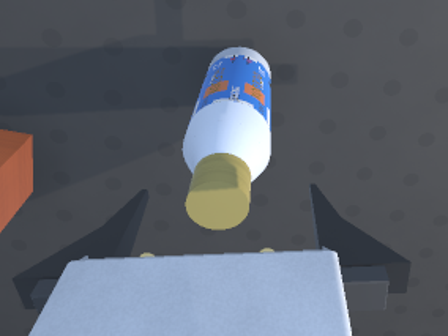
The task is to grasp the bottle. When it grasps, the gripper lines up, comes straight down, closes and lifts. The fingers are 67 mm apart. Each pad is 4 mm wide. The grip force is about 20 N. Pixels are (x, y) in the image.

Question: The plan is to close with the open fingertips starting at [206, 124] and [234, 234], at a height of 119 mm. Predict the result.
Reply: It's held firmly, and lifts cleanly.
